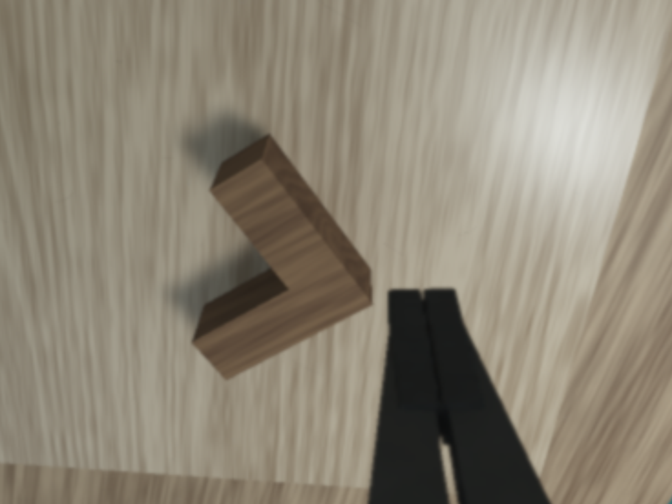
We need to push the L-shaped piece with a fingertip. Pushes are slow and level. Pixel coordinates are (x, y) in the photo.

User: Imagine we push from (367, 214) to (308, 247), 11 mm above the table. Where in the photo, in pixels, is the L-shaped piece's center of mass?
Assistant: (282, 267)

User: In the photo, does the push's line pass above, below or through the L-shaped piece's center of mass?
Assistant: Through it

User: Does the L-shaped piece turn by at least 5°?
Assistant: No
